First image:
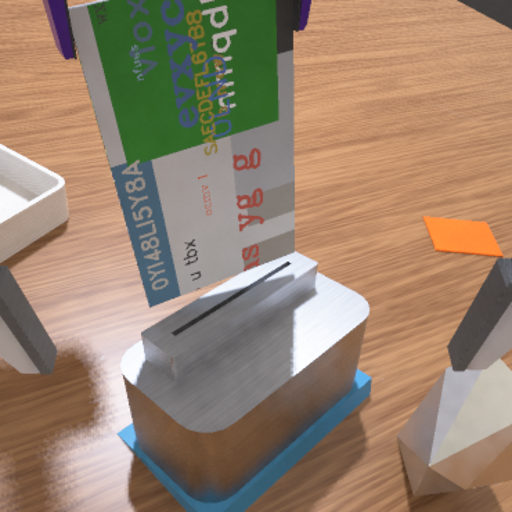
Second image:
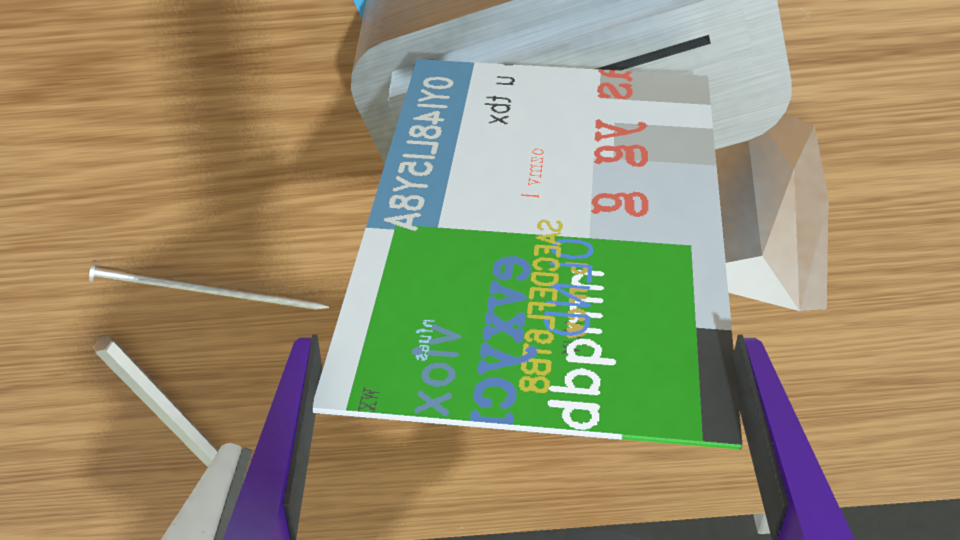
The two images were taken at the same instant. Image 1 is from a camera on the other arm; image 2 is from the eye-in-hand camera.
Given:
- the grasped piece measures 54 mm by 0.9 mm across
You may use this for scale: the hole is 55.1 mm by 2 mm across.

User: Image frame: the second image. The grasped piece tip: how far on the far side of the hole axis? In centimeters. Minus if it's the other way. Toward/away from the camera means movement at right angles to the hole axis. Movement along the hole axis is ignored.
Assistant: -0.5
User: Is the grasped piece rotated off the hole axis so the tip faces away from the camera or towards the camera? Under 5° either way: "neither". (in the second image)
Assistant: neither
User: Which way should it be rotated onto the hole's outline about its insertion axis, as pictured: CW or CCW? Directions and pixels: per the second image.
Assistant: CCW
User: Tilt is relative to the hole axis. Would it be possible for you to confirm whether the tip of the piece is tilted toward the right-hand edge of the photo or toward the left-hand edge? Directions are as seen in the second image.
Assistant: It is tilted toward the right-hand edge.
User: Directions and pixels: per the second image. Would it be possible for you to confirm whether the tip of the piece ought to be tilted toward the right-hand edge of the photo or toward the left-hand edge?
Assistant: It ought to be tilted toward the left-hand edge.
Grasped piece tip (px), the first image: x=224, y=278
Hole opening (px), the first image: x=236, y=295
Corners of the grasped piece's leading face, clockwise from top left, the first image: x=152, y=305, x=290, y=252, x=291, y=254, x=153, y=306
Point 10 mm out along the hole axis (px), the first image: x=236, y=271
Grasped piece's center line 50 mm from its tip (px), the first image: x=205, y=137
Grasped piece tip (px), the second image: x=560, y=68
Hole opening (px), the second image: x=567, y=81
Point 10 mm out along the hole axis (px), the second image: x=571, y=109
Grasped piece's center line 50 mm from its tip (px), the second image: x=542, y=243
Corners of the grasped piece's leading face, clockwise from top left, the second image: x=424, y=59, x=700, y=74, x=699, y=79, x=424, y=63
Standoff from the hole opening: 0.4 cm
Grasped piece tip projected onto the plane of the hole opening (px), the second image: x=559, y=57
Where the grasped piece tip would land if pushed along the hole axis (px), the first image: x=224, y=288
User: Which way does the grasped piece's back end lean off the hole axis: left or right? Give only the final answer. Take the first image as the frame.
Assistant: Left
